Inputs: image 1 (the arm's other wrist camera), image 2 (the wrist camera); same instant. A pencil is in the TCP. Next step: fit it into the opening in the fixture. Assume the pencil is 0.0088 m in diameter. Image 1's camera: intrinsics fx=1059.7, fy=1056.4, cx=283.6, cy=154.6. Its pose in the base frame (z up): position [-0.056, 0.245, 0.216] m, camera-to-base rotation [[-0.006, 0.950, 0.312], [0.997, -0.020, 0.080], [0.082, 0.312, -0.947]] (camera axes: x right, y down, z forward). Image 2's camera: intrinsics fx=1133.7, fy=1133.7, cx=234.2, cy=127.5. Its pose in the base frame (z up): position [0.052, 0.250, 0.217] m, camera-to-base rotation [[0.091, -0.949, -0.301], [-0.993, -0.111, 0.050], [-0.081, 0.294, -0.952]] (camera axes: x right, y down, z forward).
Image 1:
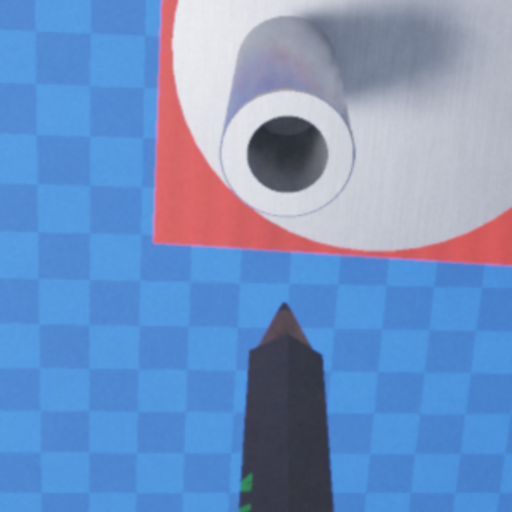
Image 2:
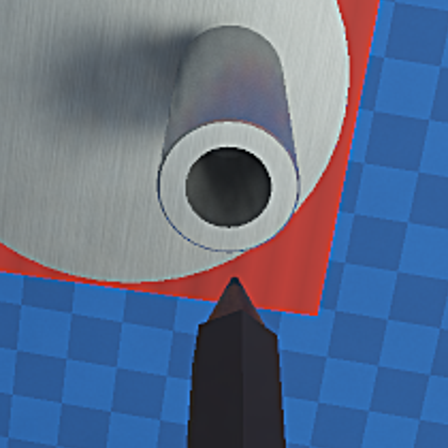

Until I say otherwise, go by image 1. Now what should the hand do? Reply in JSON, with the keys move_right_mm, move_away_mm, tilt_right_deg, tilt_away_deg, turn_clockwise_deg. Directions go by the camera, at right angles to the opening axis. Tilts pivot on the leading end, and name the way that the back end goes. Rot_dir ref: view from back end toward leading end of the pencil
{"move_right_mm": 0.5, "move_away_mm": -5.1, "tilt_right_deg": 0, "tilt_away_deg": 0, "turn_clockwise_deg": 0}
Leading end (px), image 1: (284, 305)
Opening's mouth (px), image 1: (287, 154)
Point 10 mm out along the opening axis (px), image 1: (287, 176)
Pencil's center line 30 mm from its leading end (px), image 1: (284, 453)
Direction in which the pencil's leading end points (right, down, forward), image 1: [0.00, -0.31, 0.95]
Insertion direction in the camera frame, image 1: [0.00, -0.31, 0.95]
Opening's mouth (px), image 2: (228, 187)
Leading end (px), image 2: (234, 280)
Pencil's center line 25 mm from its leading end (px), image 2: (234, 404)
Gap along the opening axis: 41.4 mm
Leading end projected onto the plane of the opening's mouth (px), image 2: (234, 154)
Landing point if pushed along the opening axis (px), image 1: (284, 186)
